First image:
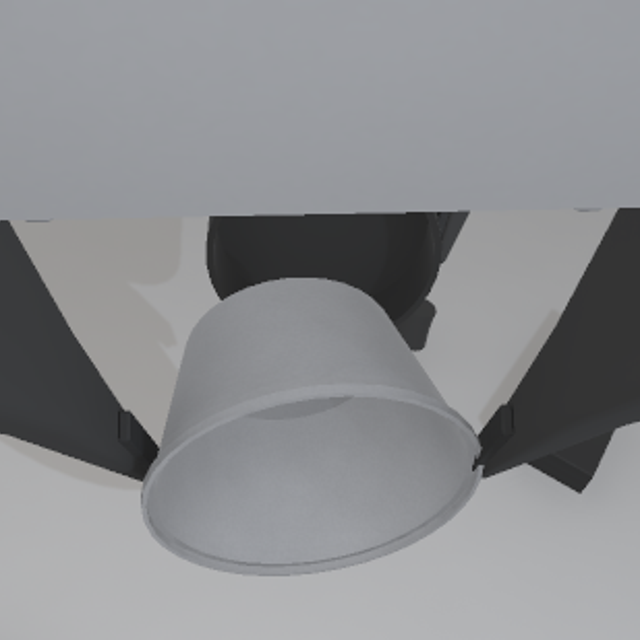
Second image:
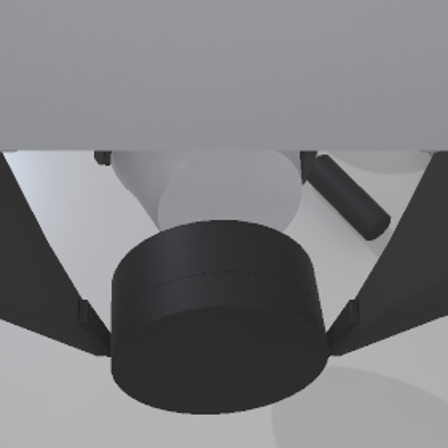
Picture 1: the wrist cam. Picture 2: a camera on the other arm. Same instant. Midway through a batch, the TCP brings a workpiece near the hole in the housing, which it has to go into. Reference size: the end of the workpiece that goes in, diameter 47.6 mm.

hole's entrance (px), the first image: [323, 262]
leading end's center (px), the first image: [289, 355]
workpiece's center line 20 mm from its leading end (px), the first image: [301, 426]
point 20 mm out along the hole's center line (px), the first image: [325, 315]
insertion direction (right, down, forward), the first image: [0.00, -0.81, 0.59]
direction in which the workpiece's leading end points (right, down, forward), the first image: [-0.14, -0.85, 0.51]
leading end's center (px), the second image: [230, 208]
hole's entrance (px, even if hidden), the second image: [213, 290]
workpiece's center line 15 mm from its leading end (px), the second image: [220, 177]
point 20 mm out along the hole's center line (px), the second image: [208, 237]
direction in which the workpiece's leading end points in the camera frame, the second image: [0.23, 0.81, -0.54]
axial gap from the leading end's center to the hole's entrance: 33.3 mm
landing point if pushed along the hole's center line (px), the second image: [240, 292]
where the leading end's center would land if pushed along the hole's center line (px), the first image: [290, 263]
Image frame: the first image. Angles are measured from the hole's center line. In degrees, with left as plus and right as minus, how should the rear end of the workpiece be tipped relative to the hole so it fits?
+7.9°
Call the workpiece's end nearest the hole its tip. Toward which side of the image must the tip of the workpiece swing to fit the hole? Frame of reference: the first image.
Right
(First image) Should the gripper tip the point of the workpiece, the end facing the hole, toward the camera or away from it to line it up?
Away from it
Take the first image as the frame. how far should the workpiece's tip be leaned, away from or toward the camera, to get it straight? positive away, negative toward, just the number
+5.7°
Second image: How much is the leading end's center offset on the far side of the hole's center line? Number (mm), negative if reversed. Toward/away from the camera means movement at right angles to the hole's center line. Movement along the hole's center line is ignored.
2.6
